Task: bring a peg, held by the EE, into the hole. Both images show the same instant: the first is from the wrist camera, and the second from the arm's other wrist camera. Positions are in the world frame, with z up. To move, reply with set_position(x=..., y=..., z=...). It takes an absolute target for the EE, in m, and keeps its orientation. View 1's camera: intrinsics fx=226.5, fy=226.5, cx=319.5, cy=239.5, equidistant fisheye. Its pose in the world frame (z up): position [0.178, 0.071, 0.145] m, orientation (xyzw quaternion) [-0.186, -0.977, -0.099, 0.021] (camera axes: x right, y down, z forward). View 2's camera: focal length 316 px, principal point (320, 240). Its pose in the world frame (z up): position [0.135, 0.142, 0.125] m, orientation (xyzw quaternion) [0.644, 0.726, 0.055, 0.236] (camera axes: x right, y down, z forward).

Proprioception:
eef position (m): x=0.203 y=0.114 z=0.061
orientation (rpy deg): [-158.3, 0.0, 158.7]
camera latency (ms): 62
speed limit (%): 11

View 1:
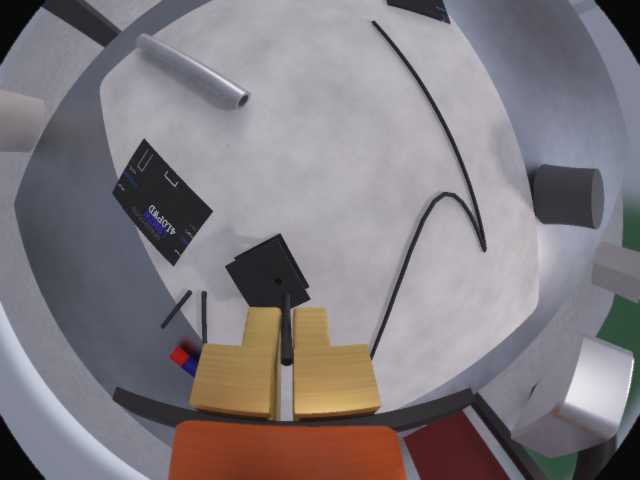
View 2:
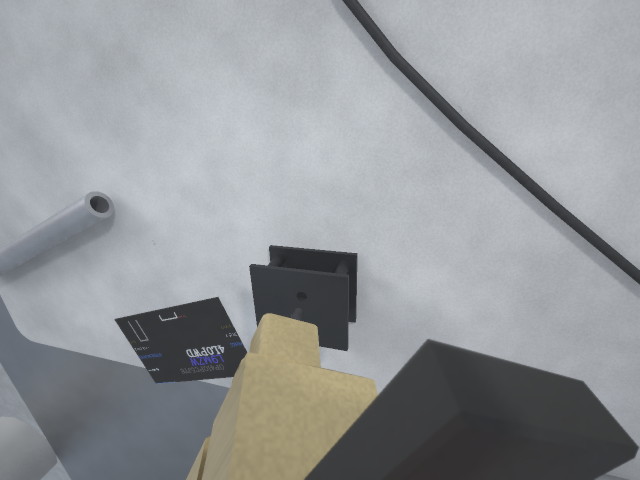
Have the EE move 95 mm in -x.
set_position(x=0.108, y=0.114, z=0.061)
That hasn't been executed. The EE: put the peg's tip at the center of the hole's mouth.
set_position(x=0.207, y=0.110, z=0.045)
